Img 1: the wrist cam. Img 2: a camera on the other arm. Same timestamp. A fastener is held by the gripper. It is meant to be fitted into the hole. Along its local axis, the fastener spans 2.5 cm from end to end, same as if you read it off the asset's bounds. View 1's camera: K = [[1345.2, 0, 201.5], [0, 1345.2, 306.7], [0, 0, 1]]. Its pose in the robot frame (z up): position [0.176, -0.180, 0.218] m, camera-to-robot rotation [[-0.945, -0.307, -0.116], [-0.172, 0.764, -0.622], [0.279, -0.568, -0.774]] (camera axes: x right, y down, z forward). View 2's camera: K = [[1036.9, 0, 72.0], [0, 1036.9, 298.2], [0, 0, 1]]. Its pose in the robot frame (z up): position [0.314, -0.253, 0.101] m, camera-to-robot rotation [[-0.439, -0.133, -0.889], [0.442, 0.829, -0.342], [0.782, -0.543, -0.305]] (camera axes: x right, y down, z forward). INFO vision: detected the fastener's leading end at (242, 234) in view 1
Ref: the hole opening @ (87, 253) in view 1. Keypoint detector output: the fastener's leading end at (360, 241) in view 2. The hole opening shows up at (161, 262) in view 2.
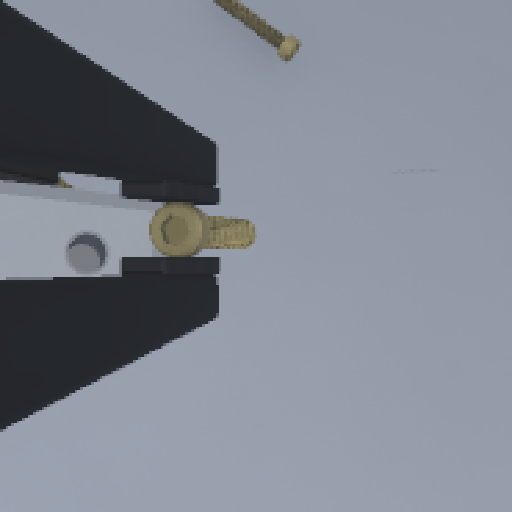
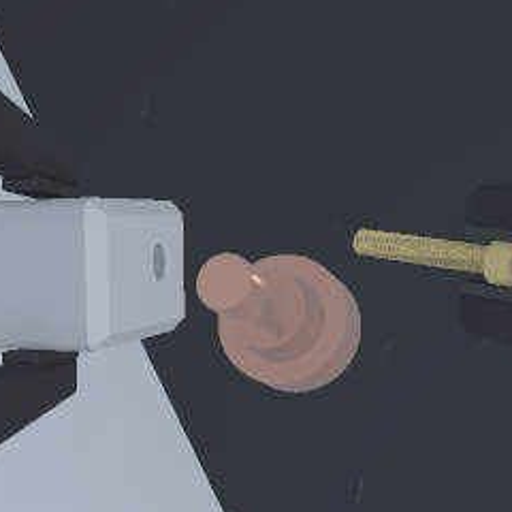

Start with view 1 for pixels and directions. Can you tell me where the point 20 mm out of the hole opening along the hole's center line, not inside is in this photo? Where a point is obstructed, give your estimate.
(95, 239)
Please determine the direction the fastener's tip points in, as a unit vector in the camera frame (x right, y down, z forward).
[0.32, -0.03, 0.95]
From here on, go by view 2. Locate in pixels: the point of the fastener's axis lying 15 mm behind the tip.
(447, 254)
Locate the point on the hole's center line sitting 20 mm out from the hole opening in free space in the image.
(294, 261)
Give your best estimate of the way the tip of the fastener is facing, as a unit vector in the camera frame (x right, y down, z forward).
[-0.61, -0.16, 0.78]
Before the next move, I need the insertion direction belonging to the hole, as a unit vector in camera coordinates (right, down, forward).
[-0.90, -0.01, 0.44]
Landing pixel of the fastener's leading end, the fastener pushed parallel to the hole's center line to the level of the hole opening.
(202, 243)
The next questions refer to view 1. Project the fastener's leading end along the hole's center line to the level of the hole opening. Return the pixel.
(213, 251)
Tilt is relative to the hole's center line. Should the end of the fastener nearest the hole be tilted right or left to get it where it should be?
left
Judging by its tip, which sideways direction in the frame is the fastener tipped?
Right
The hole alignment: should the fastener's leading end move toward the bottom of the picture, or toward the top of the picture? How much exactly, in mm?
0 mm
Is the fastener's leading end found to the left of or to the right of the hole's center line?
right
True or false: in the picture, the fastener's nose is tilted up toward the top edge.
True
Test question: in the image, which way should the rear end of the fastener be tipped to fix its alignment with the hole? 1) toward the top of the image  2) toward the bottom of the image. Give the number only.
1
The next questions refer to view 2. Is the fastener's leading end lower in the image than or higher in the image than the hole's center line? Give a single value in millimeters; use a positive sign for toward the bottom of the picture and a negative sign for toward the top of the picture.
-3
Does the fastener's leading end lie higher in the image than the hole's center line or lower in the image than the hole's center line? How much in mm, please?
3 mm higher
